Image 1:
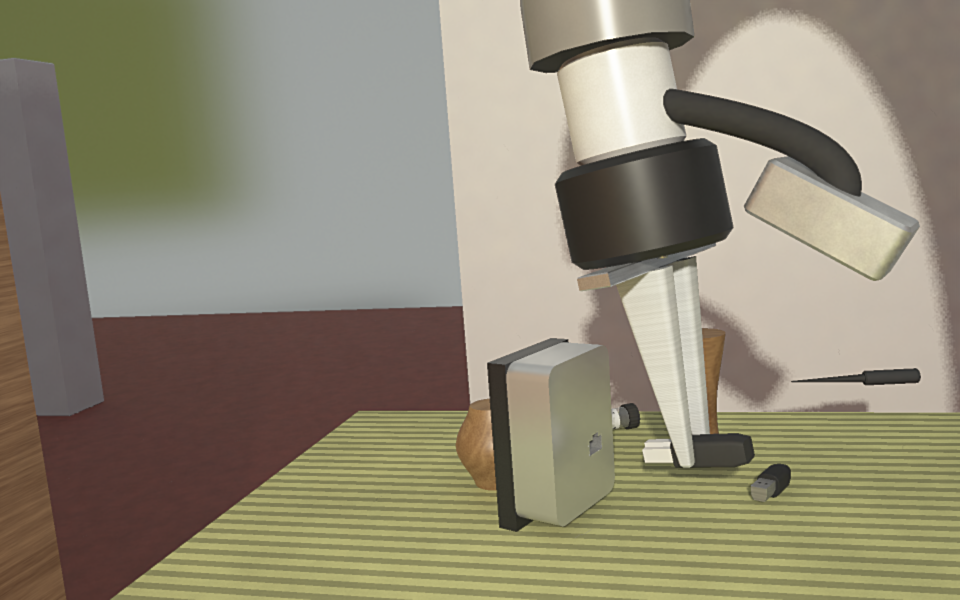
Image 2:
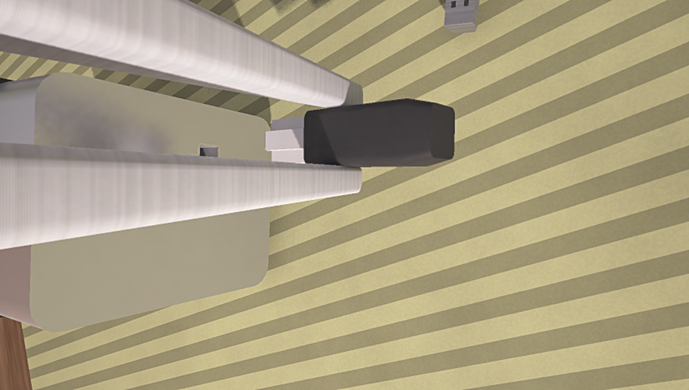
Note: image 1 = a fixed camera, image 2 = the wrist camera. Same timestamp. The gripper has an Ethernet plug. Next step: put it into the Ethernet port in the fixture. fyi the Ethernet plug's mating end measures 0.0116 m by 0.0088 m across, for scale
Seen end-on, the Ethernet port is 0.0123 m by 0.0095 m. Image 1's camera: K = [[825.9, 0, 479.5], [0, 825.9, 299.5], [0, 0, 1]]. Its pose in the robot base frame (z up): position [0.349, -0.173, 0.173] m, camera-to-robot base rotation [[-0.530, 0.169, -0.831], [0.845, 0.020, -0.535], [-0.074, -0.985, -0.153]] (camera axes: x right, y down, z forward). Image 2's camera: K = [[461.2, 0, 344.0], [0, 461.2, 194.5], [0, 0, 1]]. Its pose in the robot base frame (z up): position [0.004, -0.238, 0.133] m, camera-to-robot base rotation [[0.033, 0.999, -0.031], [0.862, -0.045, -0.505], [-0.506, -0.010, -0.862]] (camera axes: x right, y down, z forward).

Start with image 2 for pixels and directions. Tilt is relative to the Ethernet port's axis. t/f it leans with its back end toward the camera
true
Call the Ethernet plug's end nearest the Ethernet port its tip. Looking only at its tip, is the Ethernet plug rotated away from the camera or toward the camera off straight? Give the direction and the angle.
Away from the camera, 10°
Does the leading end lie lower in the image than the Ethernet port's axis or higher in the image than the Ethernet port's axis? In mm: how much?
Higher, 7 mm
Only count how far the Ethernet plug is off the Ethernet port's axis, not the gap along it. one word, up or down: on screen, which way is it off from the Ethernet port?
up
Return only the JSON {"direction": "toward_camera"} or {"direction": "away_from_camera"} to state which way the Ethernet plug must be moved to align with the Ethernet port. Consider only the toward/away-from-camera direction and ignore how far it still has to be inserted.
{"direction": "toward_camera"}
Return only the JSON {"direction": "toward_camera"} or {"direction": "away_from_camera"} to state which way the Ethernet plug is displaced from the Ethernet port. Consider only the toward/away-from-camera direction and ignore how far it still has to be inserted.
{"direction": "away_from_camera"}
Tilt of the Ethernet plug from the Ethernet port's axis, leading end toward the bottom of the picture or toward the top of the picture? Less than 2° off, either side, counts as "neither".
neither
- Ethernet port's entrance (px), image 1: (595, 444)
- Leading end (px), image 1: (648, 452)
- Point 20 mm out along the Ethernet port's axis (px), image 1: (632, 450)
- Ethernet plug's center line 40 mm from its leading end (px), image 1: (727, 450)
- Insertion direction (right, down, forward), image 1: [-0.80, -0.03, 0.60]
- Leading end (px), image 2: (280, 142)
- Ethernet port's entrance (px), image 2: (208, 166)
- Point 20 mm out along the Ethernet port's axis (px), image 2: (259, 166)
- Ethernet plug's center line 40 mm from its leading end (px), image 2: (403, 134)
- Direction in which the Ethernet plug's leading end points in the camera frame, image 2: [-0.76, -0.03, 0.64]
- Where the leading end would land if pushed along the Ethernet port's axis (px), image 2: (214, 144)
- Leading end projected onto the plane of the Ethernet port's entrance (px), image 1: (602, 444)
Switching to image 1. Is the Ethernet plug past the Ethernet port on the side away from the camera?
Yes
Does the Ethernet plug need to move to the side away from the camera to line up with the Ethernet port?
No
